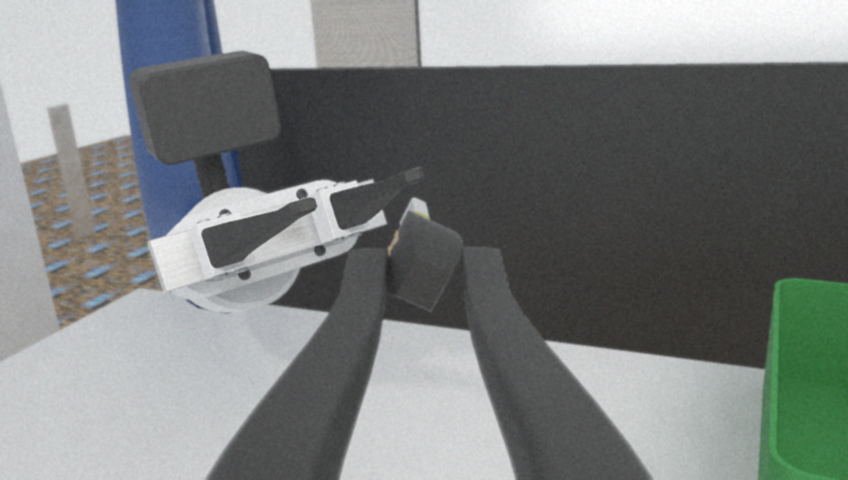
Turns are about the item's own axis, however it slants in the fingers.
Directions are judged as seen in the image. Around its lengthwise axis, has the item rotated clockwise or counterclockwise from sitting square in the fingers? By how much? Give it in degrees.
27.3 degrees clockwise
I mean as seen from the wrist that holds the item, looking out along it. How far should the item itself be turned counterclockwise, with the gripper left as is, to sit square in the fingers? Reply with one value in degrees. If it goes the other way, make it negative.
27.3
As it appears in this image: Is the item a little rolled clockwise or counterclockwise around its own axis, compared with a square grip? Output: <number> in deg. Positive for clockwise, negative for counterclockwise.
27.3
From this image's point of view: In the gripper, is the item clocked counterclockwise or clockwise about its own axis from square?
clockwise
